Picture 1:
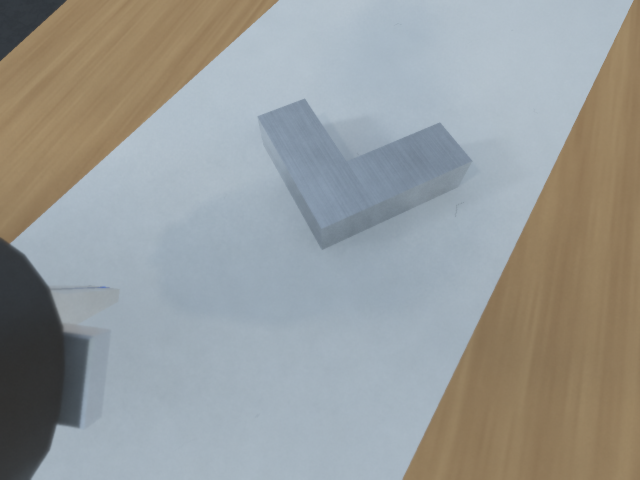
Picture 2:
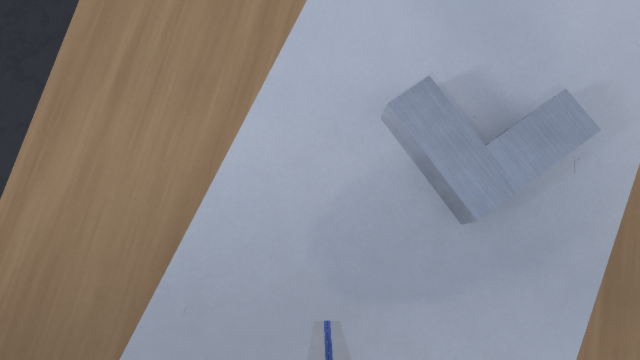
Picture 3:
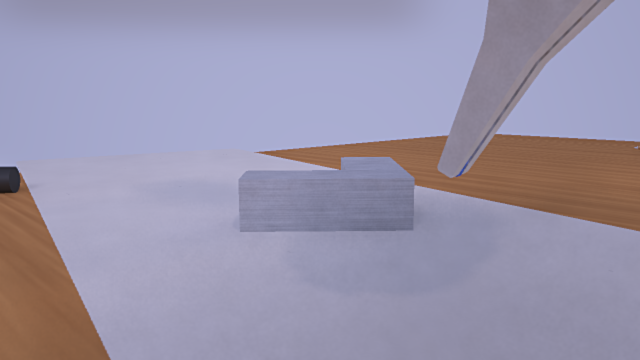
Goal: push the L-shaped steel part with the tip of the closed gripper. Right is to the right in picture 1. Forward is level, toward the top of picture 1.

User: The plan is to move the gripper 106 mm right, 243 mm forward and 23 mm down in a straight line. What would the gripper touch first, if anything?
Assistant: Nothing
